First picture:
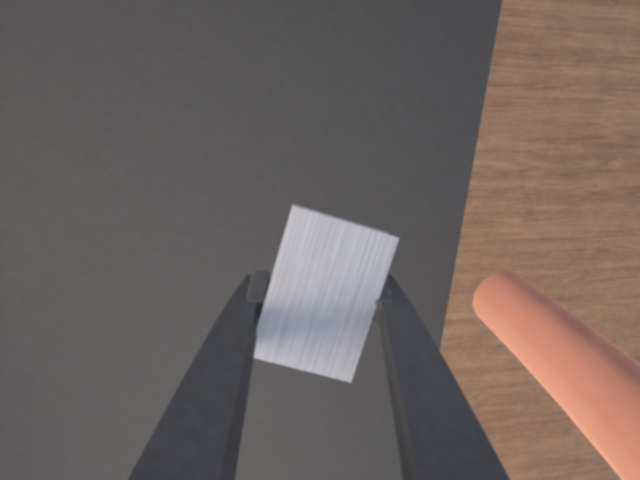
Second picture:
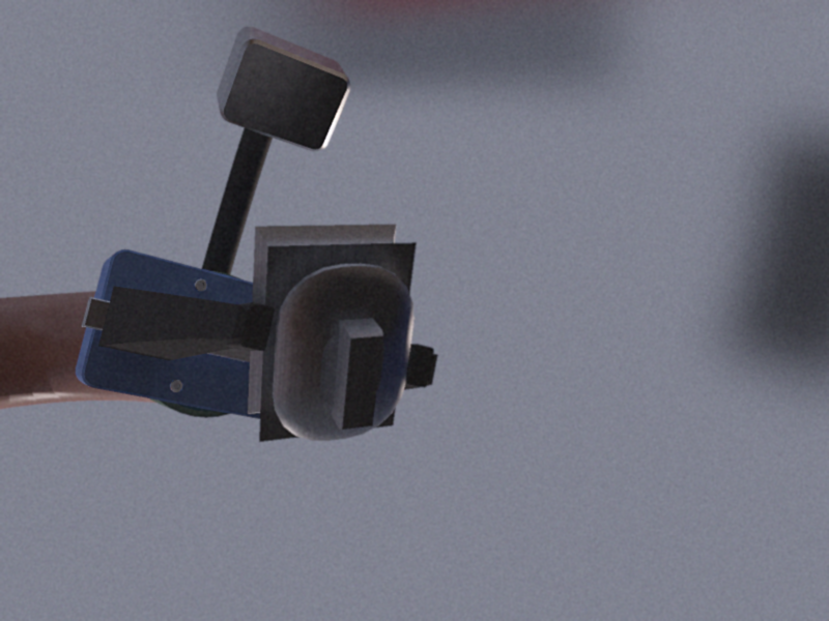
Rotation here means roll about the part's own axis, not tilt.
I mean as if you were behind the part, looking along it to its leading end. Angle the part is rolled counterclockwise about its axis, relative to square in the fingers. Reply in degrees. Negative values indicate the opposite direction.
-17
